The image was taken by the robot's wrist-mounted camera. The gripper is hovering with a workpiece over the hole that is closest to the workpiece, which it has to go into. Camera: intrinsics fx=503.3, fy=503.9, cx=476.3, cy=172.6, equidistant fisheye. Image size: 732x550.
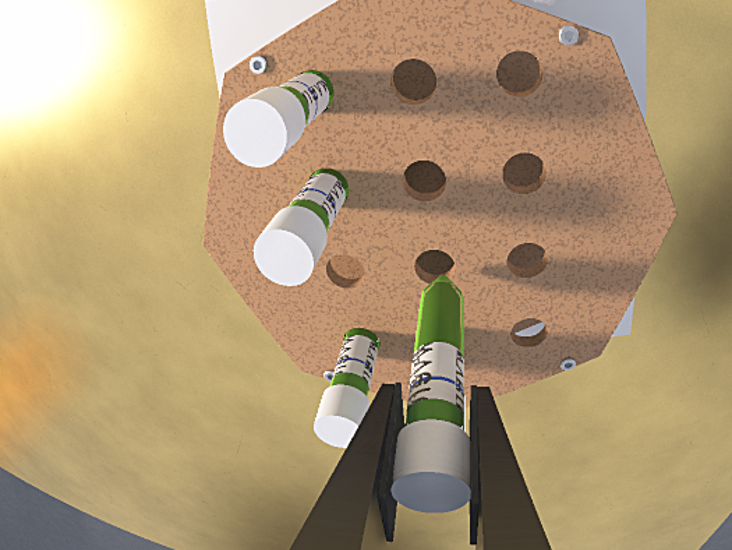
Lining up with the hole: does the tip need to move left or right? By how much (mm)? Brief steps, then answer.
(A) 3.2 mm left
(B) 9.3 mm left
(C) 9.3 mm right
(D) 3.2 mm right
Tip at x=443, y=279, hole at x=434, y=267
Gap along the axis ≈ 6.9 mm
Pushed straight in, it lands at x=444, y=268
Its miss has a component of 9.6 px right
Scale that way ≈ 3.03 px/mm
Offset = 9.6 / 3.03 = 3.2 mm
Final answer: A
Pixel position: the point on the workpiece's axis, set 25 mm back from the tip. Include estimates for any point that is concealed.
x=440, y=327
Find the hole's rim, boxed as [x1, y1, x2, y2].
[414, 249, 455, 284]
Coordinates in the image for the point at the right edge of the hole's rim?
x=455, y=269
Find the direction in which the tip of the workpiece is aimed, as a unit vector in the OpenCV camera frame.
[-0.02, -0.35, 0.94]
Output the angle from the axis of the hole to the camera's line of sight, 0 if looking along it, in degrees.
31
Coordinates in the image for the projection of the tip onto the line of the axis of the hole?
x=433, y=278
